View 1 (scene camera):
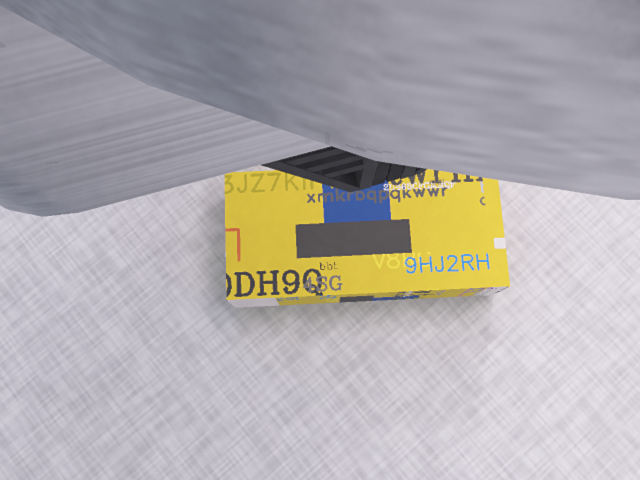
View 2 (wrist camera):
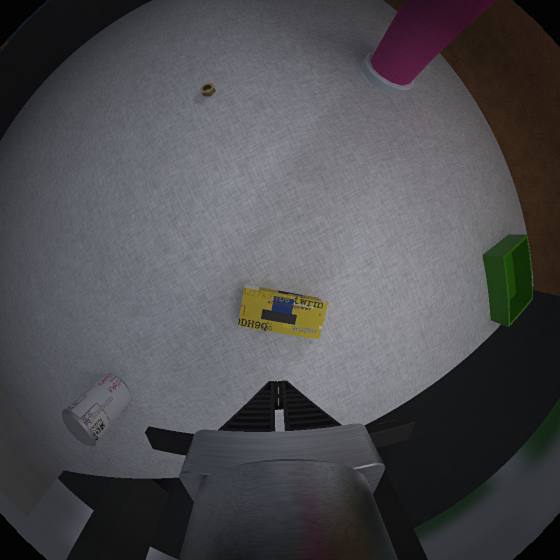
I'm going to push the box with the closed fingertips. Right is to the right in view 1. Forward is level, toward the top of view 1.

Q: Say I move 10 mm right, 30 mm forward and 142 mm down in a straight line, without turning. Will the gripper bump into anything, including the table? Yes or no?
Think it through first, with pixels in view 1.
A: Path of the gripper's tip: (380, 165) to (374, 211)
Height above the table: 139 mm to -3 mm
After 120 mm, a finger hits the box at (378, 214).
Answer: Yes
